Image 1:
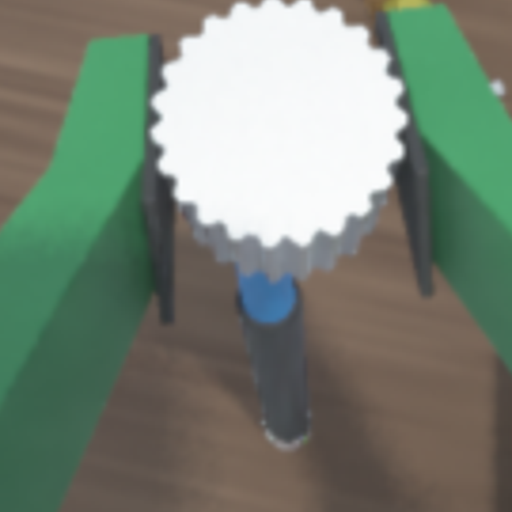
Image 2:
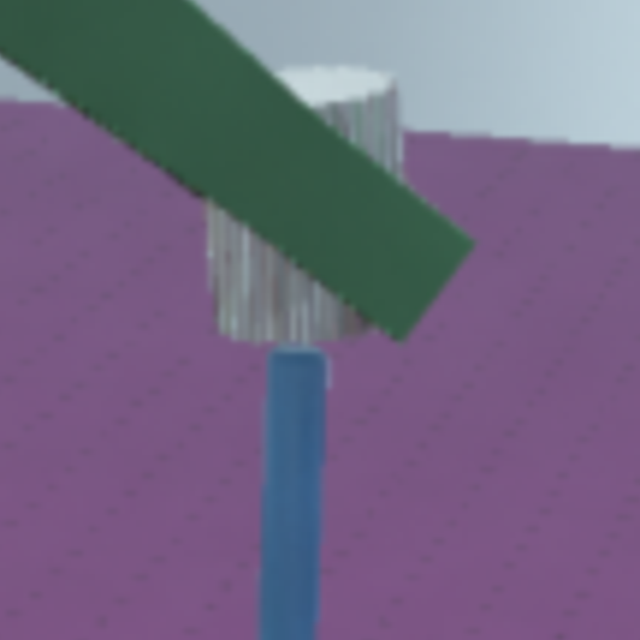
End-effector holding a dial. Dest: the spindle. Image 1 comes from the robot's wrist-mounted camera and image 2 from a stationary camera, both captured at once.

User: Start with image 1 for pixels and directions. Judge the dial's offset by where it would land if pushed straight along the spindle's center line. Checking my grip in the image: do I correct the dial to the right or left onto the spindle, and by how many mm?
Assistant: Left, 3.0 mm
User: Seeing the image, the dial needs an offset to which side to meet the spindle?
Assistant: The left
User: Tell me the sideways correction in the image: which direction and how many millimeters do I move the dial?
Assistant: Left, 3.0 mm
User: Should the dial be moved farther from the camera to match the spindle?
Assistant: No
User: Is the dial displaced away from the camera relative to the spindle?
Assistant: Yes
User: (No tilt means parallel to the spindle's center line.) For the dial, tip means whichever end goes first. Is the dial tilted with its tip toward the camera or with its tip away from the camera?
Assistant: It's tilted 7° with its tip away from the camera.
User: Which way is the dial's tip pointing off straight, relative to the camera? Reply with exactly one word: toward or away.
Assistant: away
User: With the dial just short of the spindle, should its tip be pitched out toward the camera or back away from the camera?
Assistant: Out toward the camera
